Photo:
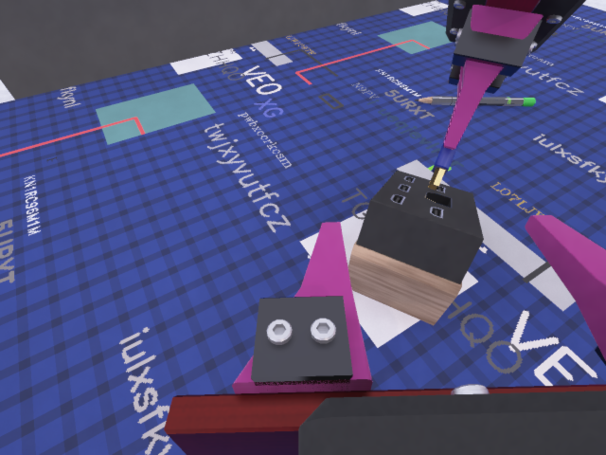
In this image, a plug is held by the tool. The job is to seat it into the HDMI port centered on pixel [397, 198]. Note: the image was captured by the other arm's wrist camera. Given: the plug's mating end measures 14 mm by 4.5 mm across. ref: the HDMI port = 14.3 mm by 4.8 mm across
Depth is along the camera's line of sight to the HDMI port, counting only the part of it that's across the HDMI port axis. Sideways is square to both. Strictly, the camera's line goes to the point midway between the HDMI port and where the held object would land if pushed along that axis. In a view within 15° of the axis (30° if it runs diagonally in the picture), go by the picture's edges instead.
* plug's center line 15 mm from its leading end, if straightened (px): [444, 159]
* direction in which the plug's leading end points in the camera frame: [-0.36, 0.93, 0.08]
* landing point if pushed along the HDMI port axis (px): [424, 208]
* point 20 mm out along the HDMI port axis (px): [410, 163]
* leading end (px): [432, 187]
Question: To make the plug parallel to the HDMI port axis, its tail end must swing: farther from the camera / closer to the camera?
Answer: closer
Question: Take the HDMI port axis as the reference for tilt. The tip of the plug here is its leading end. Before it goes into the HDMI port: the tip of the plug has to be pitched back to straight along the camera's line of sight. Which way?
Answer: Away from the lens
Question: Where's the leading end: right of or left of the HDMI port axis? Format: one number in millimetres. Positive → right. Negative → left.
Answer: 15
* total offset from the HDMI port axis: 15 mm
